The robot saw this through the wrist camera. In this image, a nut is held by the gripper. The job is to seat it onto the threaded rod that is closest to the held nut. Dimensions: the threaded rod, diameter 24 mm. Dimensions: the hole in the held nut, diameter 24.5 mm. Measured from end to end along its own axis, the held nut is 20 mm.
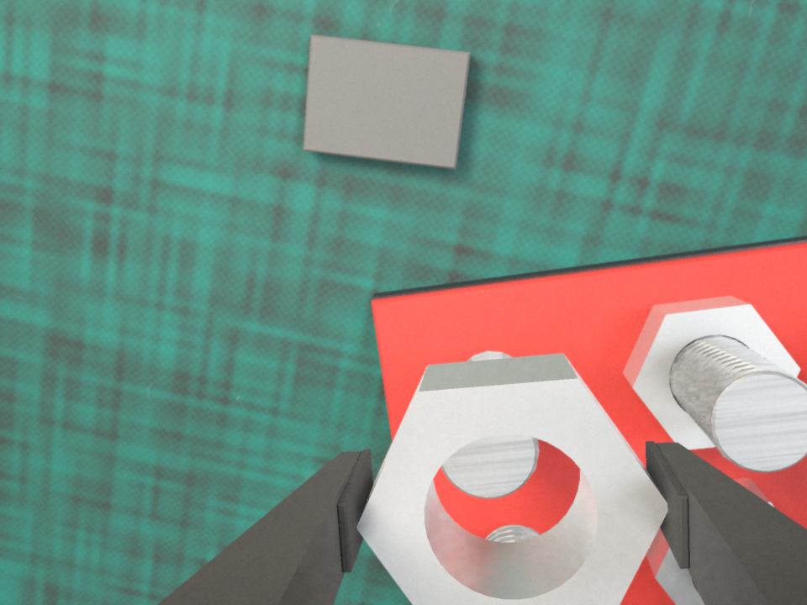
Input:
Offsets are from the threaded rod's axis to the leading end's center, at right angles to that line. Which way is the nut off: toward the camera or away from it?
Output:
Toward the camera, 12.9 mm.

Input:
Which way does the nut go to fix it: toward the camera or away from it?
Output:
Away from the camera, 12.9 mm.

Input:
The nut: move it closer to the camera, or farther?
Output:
Farther

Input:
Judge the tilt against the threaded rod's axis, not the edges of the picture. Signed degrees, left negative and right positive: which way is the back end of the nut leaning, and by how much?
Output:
+2°

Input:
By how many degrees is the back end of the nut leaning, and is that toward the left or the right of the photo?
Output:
2°, toward the right.

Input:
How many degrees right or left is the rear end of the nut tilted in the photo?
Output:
2° right.

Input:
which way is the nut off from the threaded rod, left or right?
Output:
right

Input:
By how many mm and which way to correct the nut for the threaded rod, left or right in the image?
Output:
3.8 mm left

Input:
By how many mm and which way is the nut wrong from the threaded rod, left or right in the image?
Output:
3.8 mm right
